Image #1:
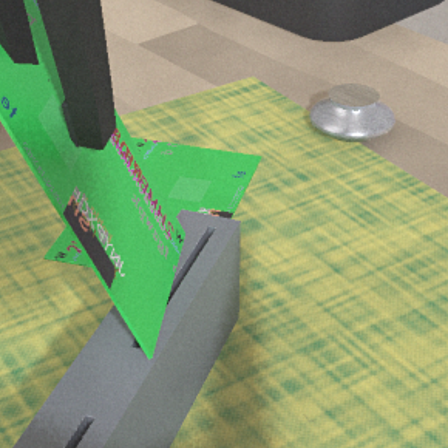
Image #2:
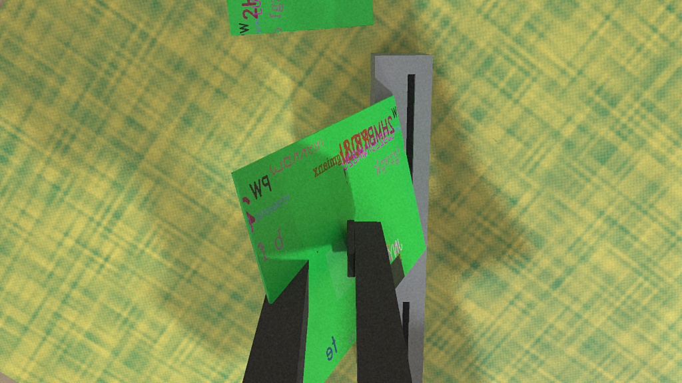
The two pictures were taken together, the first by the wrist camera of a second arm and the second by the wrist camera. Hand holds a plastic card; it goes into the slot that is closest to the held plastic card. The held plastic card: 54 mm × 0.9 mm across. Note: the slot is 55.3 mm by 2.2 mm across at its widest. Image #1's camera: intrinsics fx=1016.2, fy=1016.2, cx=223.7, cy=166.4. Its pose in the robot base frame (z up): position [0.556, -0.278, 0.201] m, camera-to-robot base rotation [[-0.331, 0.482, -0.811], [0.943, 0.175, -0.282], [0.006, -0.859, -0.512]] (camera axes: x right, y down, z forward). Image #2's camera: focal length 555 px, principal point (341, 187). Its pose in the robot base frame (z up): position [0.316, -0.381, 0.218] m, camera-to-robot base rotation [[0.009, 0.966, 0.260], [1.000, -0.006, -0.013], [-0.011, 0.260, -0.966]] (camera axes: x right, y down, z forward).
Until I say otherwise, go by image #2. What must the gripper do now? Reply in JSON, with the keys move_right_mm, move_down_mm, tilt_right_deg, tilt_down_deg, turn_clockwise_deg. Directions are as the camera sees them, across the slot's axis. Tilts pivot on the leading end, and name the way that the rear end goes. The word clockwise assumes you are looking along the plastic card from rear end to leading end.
{"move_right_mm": -0.1, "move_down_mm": -5.3, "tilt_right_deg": 25, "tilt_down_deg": -5, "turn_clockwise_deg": 13}
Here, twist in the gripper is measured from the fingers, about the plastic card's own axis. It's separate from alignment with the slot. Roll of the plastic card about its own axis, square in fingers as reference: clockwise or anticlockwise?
Anticlockwise
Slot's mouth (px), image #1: (176, 282)
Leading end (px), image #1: (169, 291)
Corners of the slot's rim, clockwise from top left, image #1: (208, 226), (215, 228), (139, 347), (130, 345)
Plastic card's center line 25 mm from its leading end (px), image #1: (124, 216)
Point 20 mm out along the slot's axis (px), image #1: (175, 219)
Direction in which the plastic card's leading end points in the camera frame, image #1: [0.43, 0.81, 0.41]
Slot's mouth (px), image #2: (409, 158)
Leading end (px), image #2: (409, 174)
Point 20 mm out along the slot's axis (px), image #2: (416, 172)
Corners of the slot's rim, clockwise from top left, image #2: (407, 74), (414, 74), (410, 236), (404, 236)
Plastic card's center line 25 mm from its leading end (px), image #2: (381, 199)
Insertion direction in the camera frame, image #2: [0.01, -0.26, 0.97]
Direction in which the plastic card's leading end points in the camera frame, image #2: [0.44, -0.31, 0.84]
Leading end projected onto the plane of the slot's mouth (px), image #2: (409, 174)
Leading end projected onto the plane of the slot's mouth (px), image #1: (169, 293)
